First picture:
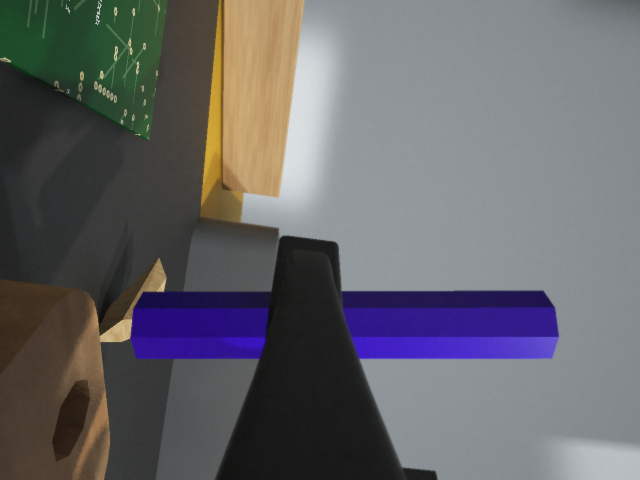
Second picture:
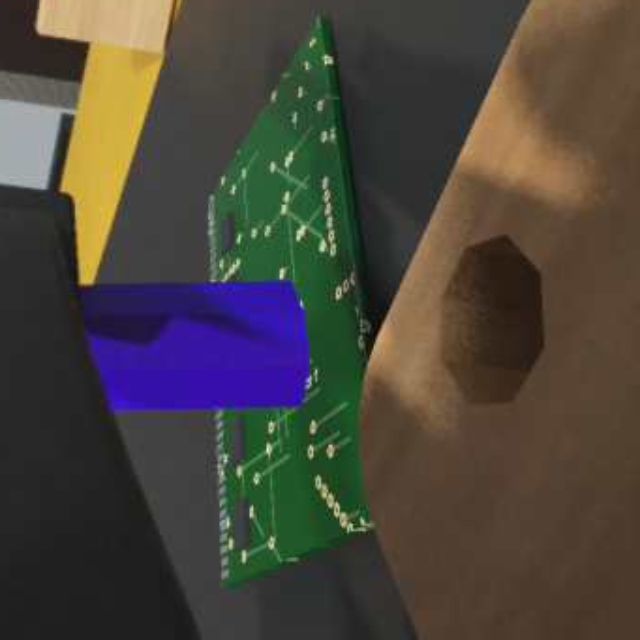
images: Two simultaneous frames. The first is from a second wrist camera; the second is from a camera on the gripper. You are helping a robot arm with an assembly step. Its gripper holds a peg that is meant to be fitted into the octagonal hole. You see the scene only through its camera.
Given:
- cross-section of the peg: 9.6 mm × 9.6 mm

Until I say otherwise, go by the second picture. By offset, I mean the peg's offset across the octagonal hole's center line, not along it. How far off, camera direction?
14 mm too far from the camera.
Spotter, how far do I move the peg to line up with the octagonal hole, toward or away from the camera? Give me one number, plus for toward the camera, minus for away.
+14 mm
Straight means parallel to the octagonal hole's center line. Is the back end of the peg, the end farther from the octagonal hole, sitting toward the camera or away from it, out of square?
Away from it
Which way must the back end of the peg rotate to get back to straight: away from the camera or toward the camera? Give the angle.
Toward the camera, 5°
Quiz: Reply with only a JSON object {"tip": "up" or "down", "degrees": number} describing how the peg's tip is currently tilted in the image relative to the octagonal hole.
{"tip": "up", "degrees": 9}
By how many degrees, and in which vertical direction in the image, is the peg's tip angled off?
9° up
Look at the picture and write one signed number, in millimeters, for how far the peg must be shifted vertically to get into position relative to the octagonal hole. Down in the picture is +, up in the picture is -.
-4 mm
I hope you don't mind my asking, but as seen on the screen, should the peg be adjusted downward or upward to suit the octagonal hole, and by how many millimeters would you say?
Upward, 4 mm
